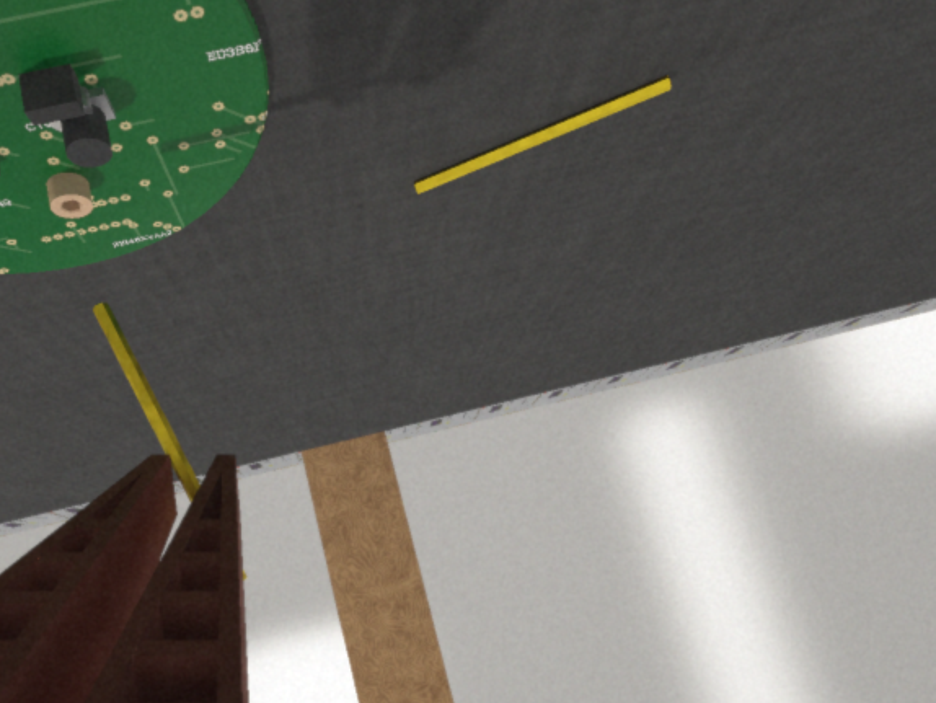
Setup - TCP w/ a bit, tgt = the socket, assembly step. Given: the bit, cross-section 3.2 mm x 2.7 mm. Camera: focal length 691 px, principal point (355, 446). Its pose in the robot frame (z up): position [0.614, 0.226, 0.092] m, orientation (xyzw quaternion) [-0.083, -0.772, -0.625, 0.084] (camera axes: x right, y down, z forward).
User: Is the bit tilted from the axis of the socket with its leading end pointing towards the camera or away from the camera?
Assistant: Towards

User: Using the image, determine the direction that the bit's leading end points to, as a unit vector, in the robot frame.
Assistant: [0.23, -0.20, -0.95]

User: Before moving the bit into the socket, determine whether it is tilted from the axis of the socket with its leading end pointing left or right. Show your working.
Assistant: Leading end at (99, 305)
30 mm back along its center line: (171, 445)
If it were straight, that would be at (125, 455)
The difference has a component of 47.3 px right
At about 5.6 px/mm, that's 47.3 / 5.6 = 8.4 mm
Its tail end leans asin(8.4 / 30) = 16° that way, so its leading end points left
Final answer: Left

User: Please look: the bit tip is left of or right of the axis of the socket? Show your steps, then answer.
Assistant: Leading end at (99, 305), socket at (71, 206)
Gap along the axis ≈ 20.9 mm
Pushed straight in, it lands at (83, 208)
Its miss has a component of 10.9 px right
Scale that way ≈ 5.44 px/mm
Offset = 10.9 / 5.44 = 2.0 mm
Final answer: Right

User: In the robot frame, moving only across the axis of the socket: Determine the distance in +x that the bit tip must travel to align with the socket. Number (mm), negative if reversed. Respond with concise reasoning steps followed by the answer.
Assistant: Move right ≈ -2.0 mm, along [-0.95, 0.30, 0.00]
Move away from the camera ≈ -0.9 mm, along [0.30, 0.95, 0.00]
x: -2.0 × -0.95 + -0.9 × 0.3 = 1.6 mm
Final answer: 1.6

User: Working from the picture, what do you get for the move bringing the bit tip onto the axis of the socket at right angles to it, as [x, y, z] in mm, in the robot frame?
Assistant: [1.7, -1.4, 0.0]

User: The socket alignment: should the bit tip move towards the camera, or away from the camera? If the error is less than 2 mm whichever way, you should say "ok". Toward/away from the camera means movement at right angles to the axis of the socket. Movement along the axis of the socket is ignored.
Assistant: ok

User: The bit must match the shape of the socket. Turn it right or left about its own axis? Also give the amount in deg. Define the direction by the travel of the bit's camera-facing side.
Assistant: Can't tell exactly from this view: somewhere between 28° left and 12° right. A closer look or another angle would help.

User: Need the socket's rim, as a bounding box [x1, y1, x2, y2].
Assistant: [62, 201, 81, 212]

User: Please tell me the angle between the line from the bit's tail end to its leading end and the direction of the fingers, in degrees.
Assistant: 68°
